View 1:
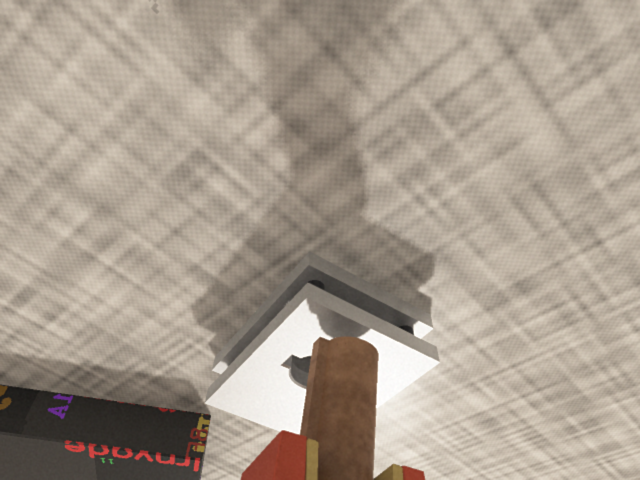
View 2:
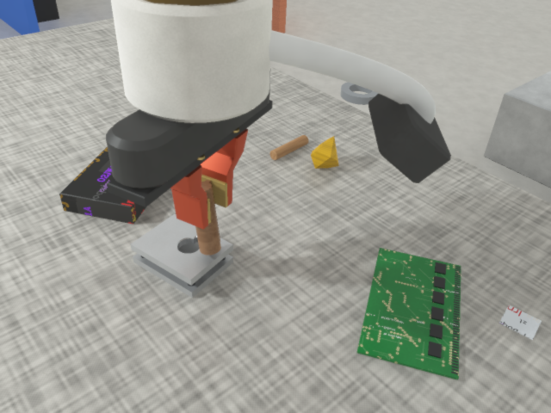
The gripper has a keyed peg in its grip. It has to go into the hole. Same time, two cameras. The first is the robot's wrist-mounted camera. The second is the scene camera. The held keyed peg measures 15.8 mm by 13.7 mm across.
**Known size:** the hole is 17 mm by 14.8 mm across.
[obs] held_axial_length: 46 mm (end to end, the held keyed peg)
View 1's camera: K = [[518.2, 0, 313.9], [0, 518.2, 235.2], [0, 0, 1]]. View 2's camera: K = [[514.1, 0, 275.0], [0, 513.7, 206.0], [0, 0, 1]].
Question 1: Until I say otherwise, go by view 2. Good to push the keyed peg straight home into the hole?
No. Tilt the keyed peg's back end 5 deg right and 7 deg to the near side, pivoting on its tip. Roll it 7 deg clockwise, as seen from its back end. Shift the keyed peg 0.0136 m left and 0.0103 m to the far side. Then slide it straight in.

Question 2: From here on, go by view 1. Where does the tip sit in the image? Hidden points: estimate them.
[350, 352]

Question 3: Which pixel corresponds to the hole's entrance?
[318, 373]

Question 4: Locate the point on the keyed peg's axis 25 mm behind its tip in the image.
[340, 458]

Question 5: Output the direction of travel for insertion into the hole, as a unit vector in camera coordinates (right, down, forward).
[0.03, -0.64, 0.77]

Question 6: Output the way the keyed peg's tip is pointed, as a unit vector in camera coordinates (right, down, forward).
[0.13, -0.71, 0.69]

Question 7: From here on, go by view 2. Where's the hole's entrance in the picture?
[188, 245]

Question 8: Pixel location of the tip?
[210, 248]

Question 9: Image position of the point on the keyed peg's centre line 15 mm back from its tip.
[207, 229]

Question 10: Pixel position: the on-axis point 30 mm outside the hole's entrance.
[185, 208]

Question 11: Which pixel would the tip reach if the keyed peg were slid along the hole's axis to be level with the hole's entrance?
[210, 254]

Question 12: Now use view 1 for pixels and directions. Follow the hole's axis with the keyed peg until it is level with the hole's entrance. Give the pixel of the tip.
[349, 337]
